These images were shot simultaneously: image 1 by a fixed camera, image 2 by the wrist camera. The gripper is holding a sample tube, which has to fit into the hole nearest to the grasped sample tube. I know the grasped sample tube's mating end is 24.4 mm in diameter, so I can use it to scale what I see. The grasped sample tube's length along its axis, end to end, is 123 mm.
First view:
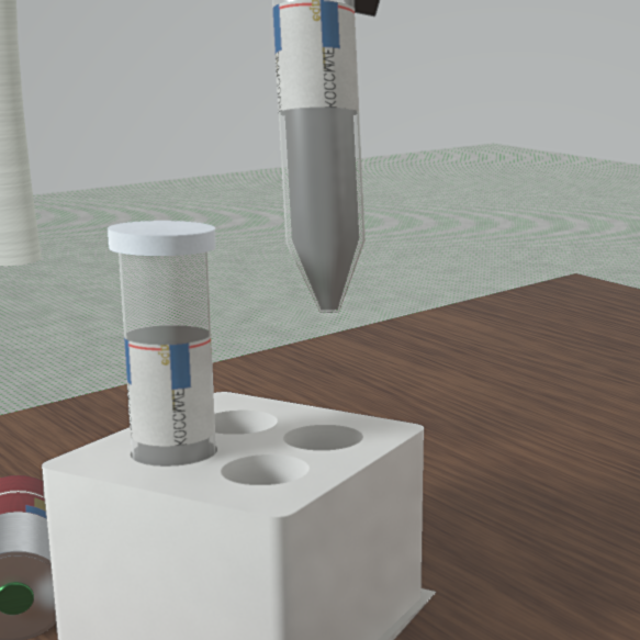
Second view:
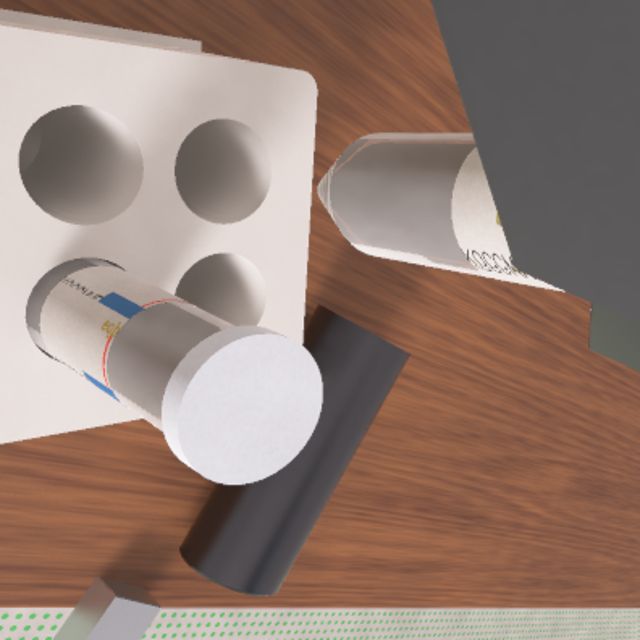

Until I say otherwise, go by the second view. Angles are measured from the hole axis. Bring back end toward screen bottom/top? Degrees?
Toward screen bottom, 6°
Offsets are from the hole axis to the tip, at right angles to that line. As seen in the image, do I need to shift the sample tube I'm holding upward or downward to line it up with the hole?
downward
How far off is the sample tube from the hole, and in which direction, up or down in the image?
3.2 mm up
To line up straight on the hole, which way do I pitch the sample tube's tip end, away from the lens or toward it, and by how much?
Toward the lens, 9°
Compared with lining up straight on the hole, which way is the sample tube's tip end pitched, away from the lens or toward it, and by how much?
Away from the lens, 9°
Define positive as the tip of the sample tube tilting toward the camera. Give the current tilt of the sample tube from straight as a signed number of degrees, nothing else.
-9
